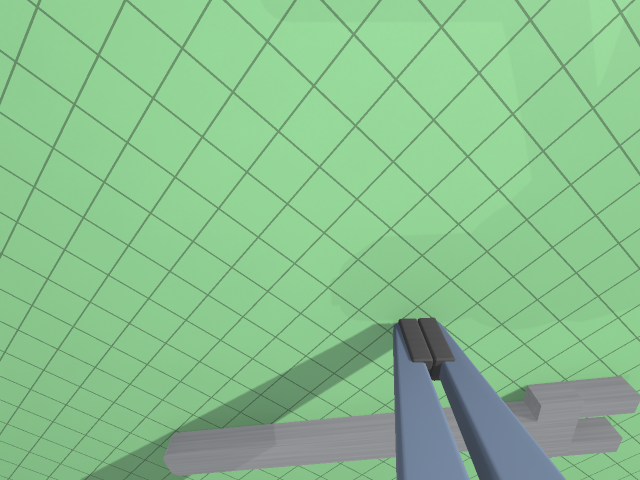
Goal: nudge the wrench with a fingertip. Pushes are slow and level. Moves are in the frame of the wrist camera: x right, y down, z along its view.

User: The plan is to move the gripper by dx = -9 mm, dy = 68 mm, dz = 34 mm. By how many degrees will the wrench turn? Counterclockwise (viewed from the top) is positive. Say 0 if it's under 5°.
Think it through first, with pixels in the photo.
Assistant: The push goes from (415, 327) to (372, 458).
In the photo, it goes mostly down.
The center of mass is at (406, 433).
The push's line passes left of the center of mass.
Pushing down, left of the center of mass, turns it counterclockwise.
Answer: 14
